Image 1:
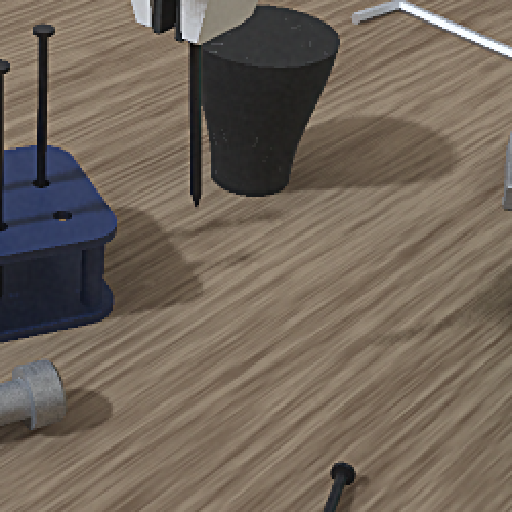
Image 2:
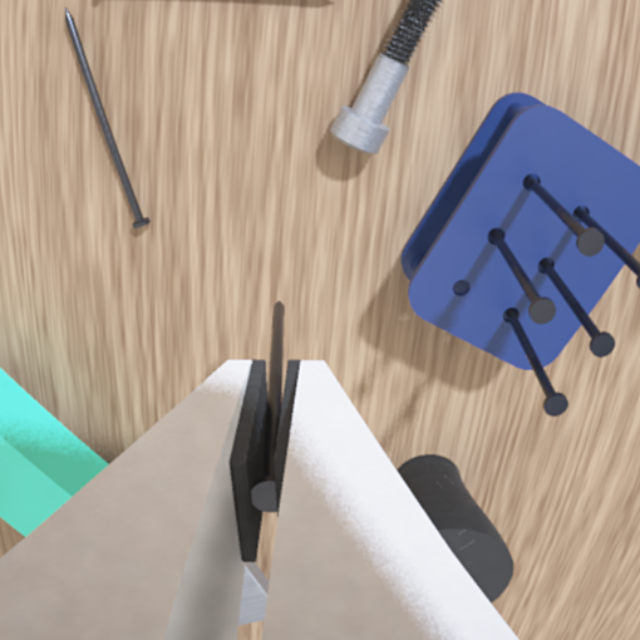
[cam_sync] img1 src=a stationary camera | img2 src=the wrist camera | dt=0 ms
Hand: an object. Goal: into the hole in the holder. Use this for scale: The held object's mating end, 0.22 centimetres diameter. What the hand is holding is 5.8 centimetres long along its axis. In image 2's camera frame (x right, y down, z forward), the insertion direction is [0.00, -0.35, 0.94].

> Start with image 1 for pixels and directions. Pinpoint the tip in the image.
(196, 207)
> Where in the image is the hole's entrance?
(62, 215)
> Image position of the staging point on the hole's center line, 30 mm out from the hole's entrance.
(65, 90)
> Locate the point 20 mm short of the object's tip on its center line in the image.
(195, 112)
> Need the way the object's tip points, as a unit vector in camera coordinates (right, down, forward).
[0.02, 0.89, 0.46]
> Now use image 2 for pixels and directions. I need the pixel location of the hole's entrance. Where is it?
(461, 288)
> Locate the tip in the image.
(279, 301)
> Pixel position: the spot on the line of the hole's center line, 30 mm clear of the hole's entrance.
(487, 353)
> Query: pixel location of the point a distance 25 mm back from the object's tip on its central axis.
(276, 363)
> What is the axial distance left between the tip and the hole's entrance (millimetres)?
21.5
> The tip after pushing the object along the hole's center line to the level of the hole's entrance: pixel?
(287, 259)
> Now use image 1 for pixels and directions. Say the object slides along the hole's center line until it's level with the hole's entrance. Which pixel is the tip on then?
(188, 301)
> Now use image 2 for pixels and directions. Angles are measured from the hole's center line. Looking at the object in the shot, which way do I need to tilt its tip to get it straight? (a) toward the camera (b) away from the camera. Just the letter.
a
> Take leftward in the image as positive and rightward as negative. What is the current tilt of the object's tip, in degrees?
4°
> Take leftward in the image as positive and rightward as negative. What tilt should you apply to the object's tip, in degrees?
-4°
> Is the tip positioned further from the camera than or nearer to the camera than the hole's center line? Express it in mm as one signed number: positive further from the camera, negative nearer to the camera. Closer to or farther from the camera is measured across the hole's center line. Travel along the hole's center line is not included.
-12.0
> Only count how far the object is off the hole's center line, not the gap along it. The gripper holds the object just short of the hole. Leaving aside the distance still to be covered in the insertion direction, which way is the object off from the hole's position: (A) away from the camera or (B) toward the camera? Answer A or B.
B
